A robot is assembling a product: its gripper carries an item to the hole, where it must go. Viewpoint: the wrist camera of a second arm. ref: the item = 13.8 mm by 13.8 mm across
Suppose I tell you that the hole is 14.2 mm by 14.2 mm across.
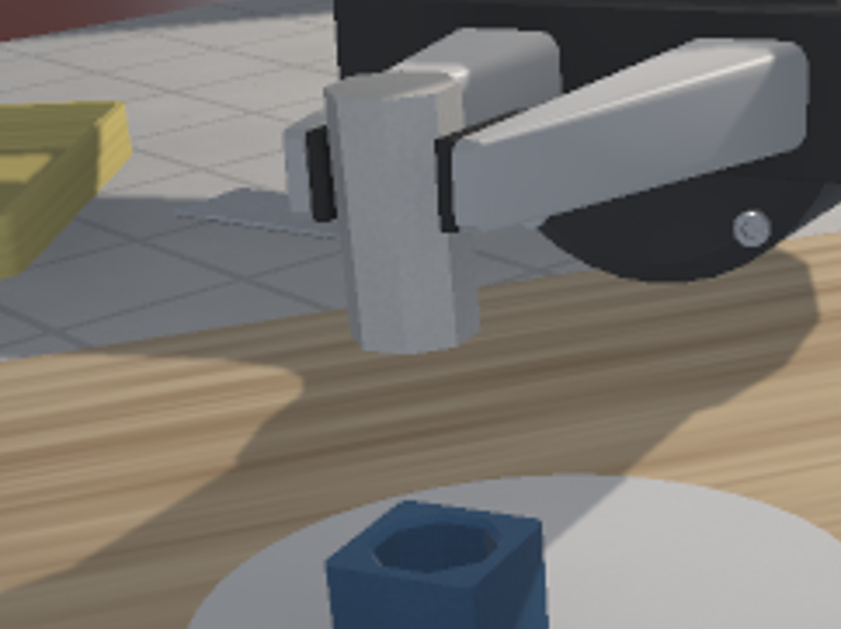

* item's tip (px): (415, 332)
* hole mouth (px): (435, 541)
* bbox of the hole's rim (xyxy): [373, 516, 496, 568]
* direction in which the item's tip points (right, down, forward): [0.05, 0.89, 0.46]
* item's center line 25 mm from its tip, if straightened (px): (394, 111)
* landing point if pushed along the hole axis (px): (435, 541)
